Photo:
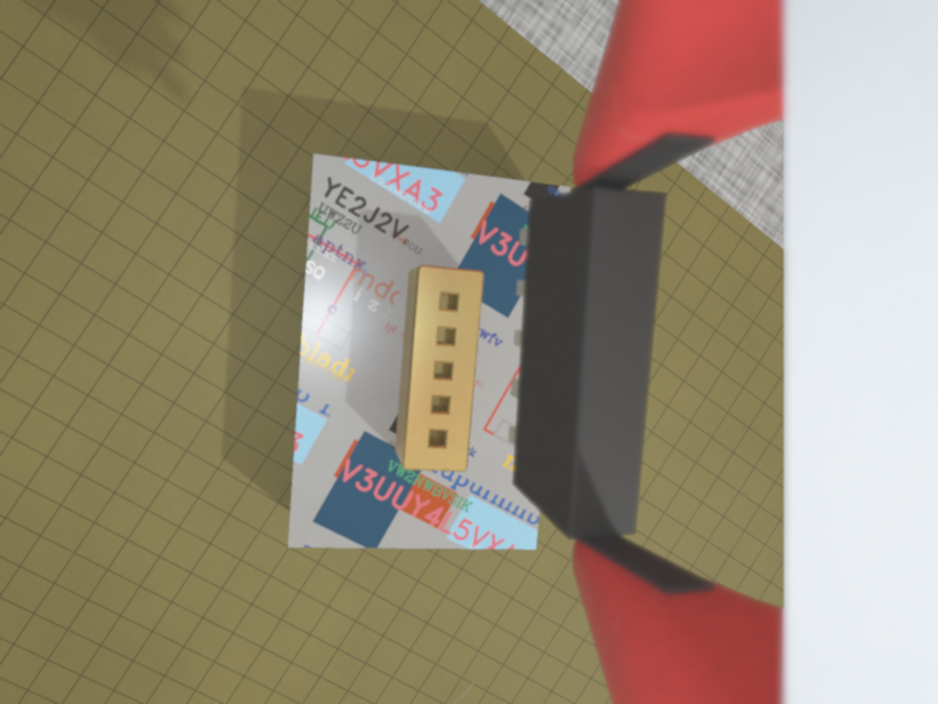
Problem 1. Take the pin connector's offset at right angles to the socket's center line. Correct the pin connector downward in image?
Yes
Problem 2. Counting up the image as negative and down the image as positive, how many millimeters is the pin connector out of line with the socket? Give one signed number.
-10.0 mm
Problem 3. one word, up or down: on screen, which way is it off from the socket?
up
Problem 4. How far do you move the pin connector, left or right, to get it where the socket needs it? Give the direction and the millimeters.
4.7 mm left
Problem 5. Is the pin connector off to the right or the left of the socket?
It's off to the right.
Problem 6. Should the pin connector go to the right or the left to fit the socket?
It should go to the left.
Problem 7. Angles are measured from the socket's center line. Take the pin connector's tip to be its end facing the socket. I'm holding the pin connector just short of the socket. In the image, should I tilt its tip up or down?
Down
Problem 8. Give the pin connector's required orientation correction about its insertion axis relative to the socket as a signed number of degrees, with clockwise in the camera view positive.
3°
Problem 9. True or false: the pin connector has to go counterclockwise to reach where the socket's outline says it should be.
False.
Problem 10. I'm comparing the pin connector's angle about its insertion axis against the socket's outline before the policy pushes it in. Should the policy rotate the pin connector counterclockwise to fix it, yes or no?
No.
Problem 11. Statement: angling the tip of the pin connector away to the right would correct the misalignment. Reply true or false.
true
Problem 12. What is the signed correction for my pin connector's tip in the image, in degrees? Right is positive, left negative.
4°
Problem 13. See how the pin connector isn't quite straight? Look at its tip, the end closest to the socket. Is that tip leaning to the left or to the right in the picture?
Left
